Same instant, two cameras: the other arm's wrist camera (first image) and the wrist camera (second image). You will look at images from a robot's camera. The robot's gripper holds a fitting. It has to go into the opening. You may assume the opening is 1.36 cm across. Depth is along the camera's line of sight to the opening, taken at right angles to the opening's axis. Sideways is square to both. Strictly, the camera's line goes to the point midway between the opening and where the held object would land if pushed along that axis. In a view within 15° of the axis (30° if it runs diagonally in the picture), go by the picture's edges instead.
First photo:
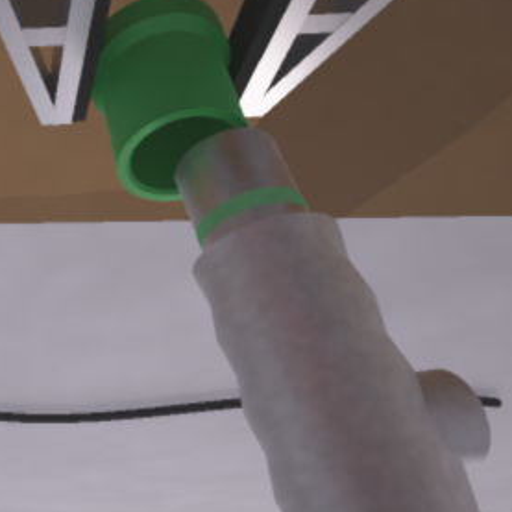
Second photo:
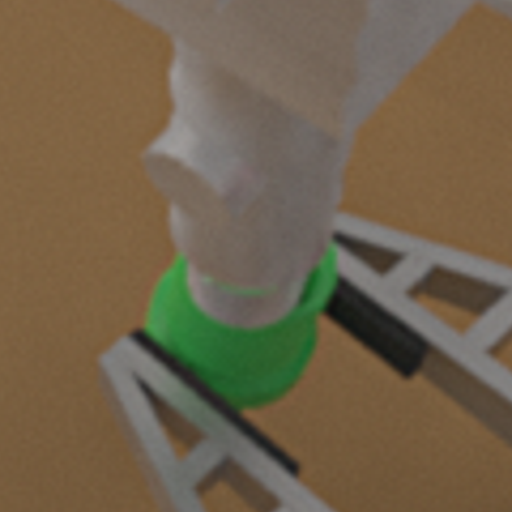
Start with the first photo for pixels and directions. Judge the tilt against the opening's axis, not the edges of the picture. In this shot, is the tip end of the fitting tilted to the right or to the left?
It's tilted to the left.
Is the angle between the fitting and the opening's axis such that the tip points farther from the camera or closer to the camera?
Closer
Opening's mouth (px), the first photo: [183, 158]
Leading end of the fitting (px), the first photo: [222, 159]
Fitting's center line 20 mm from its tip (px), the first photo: [280, 292]
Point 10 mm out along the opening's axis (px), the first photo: [200, 215]
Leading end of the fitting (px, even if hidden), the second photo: [244, 278]
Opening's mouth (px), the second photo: [259, 255]
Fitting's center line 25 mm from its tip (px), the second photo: [256, 170]
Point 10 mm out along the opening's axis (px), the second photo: [275, 213]
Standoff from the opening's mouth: 1.8 mm
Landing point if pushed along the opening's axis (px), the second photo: [241, 285]
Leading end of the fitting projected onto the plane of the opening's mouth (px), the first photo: [219, 150]
